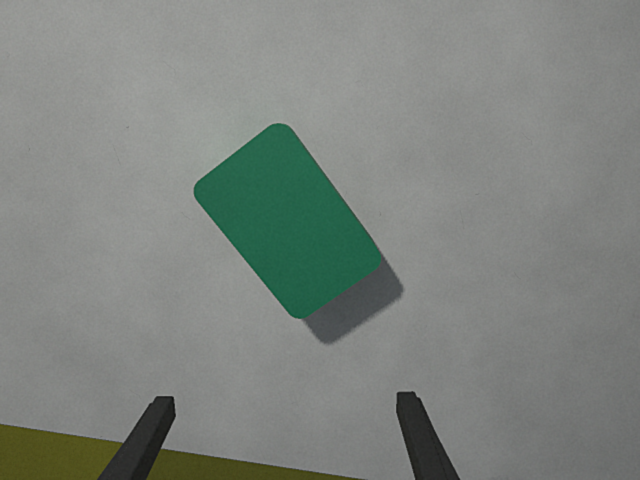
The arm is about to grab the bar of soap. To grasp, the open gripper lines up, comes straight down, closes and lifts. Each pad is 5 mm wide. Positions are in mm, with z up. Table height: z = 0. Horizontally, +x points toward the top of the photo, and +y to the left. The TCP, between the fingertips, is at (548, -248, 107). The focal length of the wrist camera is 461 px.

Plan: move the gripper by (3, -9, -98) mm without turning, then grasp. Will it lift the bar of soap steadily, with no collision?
No.

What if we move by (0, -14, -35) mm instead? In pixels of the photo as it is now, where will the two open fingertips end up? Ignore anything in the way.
(240, 350) and (416, 347)

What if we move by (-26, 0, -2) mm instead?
(183, 474) and (391, 470)
